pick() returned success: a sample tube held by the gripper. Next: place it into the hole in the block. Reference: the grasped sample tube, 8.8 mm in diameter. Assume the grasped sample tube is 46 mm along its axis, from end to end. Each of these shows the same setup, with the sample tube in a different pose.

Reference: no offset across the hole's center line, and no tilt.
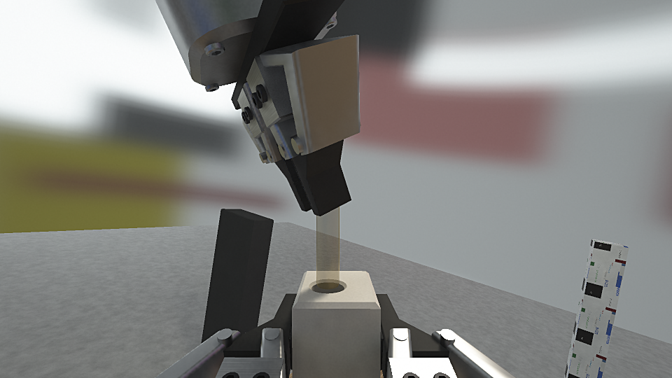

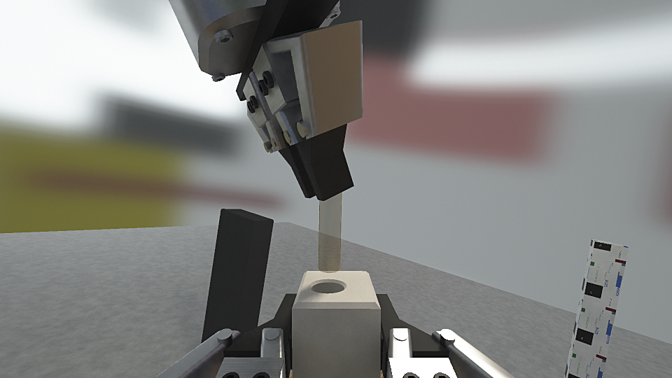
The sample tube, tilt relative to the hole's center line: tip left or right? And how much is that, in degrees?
left, 1 deg
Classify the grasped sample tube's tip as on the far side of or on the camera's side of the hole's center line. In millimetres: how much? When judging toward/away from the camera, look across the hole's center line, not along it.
far side, 4 mm
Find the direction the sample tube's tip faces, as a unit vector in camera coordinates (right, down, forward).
[-0.02, 1.00, 0.05]

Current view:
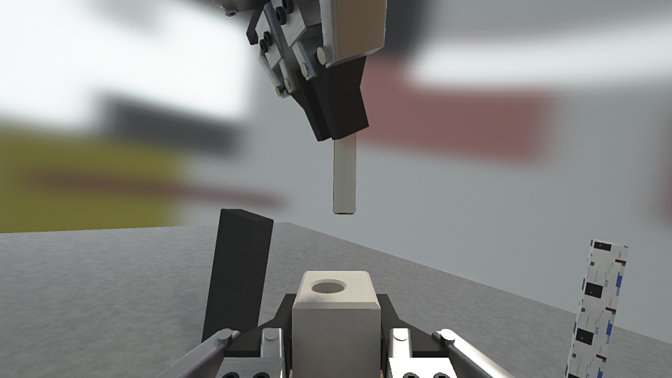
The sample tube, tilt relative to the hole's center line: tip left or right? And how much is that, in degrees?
left, 1 deg
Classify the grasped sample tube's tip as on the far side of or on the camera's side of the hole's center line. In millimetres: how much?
far side, 3 mm
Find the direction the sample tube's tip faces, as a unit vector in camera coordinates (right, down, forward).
[-0.01, 1.00, 0.00]

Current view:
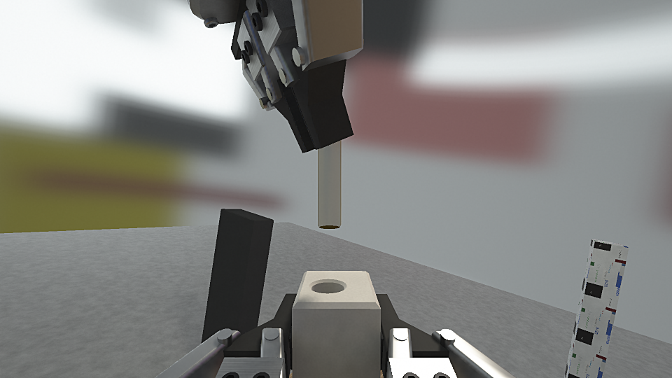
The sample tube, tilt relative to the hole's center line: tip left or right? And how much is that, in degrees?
0 deg
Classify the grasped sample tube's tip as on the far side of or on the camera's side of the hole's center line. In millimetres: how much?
camera's side, 1 mm
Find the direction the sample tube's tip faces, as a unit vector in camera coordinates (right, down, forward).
[0.00, 1.00, 0.04]

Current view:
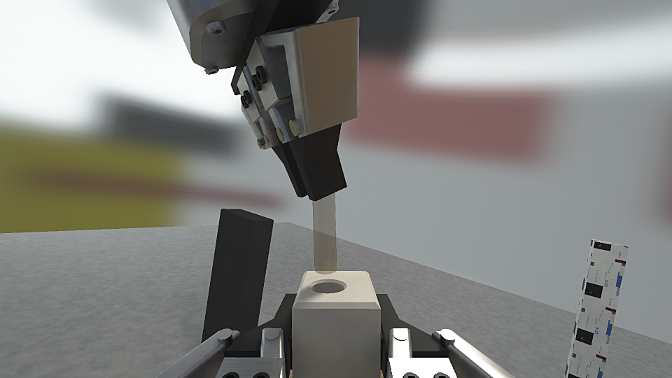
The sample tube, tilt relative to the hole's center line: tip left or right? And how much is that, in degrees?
right, 1 deg
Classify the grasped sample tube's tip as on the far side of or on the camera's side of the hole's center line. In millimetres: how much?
far side, 2 mm
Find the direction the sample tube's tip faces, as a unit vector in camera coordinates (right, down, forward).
[0.02, 1.00, 0.06]

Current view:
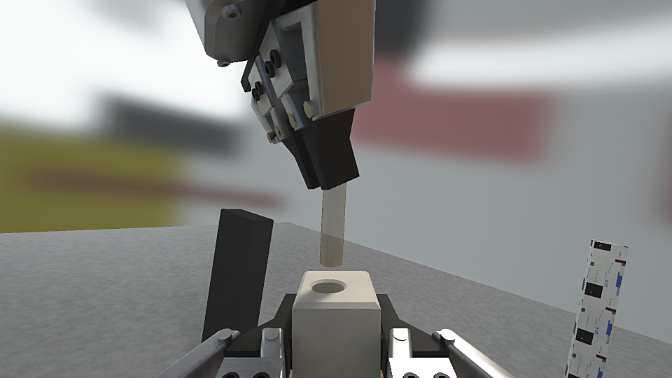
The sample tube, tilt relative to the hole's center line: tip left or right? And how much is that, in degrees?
left, 3 deg
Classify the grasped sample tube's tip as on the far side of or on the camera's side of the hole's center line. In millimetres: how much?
camera's side, 1 mm
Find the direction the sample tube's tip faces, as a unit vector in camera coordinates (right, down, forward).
[-0.05, 1.00, 0.02]

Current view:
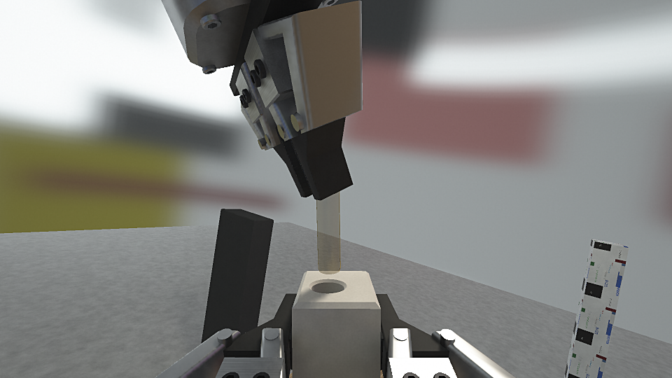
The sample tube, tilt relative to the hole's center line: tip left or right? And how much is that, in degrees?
right, 1 deg
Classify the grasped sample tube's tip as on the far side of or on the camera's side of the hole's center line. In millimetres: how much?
0 mm
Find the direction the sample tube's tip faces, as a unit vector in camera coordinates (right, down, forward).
[0.02, 0.99, 0.12]

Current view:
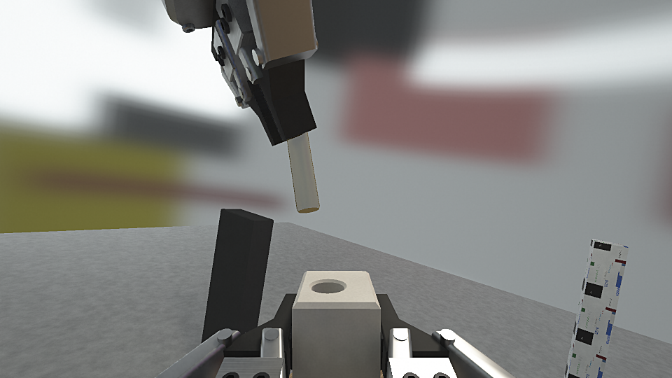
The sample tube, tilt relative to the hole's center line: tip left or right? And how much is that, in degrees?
right, 9 deg
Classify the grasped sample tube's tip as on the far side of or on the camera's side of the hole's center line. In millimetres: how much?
camera's side, 1 mm
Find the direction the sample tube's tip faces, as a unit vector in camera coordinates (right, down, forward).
[0.18, 0.94, -0.28]
